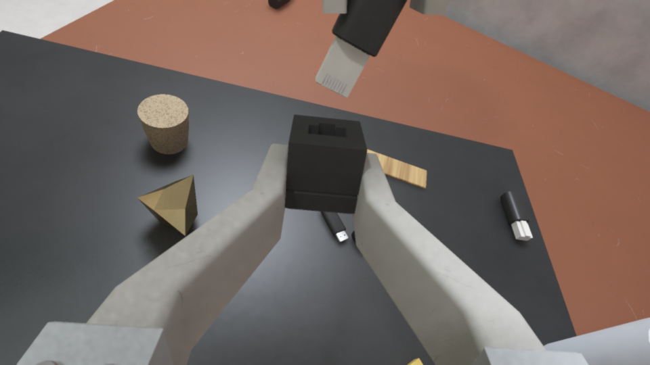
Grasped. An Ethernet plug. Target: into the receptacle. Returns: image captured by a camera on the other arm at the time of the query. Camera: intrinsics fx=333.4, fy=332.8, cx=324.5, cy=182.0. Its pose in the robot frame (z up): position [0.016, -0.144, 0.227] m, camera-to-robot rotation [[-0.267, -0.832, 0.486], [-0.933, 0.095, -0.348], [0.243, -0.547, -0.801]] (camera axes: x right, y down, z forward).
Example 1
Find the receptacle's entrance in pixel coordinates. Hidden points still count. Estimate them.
[327, 130]
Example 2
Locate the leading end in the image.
[330, 88]
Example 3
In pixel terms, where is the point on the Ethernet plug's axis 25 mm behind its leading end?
[369, 13]
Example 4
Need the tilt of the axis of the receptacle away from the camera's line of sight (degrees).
66.9 deg
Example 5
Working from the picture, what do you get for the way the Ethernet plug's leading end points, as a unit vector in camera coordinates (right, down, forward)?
[-0.46, 0.79, 0.40]
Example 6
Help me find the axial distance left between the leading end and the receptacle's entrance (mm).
10.2 mm
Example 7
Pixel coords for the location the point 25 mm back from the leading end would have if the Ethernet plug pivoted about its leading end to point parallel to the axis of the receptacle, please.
[341, 3]
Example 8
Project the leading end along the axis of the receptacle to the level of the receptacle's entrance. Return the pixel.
[327, 117]
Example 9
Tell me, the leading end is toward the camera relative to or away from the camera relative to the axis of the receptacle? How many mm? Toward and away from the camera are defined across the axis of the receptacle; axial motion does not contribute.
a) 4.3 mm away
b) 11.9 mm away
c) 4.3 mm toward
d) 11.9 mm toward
b
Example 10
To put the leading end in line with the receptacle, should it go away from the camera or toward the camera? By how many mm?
Toward, 11.9 mm
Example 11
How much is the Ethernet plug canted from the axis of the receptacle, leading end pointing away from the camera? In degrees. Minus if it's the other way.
-6.1
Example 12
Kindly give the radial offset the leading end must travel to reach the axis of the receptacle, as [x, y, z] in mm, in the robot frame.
[-10.2, 4.1, 4.6]
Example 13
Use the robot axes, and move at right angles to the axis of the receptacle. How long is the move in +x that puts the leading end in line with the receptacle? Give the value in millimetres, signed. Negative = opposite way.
-10.2
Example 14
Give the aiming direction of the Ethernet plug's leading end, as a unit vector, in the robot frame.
[-0.34, 0.36, -0.87]
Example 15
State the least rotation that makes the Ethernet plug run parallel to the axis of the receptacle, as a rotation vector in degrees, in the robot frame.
[-19, 3, 9]
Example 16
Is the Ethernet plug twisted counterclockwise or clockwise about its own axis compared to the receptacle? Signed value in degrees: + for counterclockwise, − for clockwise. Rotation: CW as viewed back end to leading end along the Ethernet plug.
0.0
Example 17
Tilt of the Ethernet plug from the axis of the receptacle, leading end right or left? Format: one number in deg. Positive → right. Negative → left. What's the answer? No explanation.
-20.6
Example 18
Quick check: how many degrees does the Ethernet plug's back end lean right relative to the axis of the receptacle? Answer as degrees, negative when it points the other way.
20.6
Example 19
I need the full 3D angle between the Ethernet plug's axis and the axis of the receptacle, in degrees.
21.4 deg
